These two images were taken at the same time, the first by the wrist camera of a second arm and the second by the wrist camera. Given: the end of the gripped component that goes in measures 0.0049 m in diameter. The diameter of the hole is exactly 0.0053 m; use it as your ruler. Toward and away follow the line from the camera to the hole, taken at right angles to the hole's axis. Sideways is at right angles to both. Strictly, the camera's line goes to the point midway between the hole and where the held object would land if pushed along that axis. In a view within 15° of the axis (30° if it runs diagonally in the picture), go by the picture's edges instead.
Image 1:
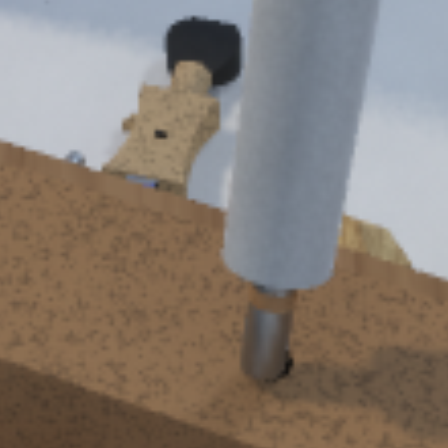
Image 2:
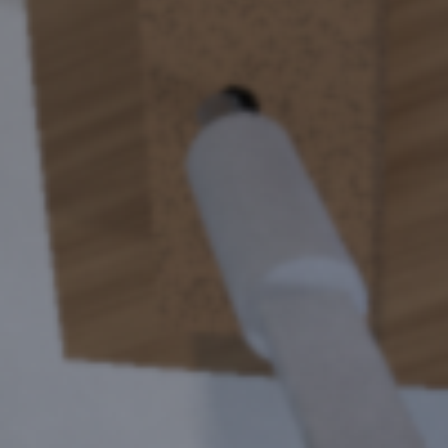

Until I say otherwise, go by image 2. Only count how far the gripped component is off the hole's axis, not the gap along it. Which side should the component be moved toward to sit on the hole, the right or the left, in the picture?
right

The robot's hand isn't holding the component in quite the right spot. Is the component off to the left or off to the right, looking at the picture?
It's off to the left.

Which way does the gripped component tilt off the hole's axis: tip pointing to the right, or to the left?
Left
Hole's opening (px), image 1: [268, 362]
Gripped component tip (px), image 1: [261, 369]
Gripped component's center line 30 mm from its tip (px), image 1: [305, 78]
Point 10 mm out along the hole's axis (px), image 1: [265, 295]
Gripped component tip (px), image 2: [218, 110]
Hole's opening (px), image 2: [236, 107]
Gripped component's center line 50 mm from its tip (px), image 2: [335, 382]
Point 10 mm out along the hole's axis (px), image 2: [218, 148]
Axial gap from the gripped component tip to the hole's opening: 1.0 mm
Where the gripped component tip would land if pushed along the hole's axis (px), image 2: [219, 106]
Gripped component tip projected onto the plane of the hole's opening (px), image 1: [261, 375]

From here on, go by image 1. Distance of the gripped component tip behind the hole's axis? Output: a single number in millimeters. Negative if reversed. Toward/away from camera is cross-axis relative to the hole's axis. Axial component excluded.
-1.7
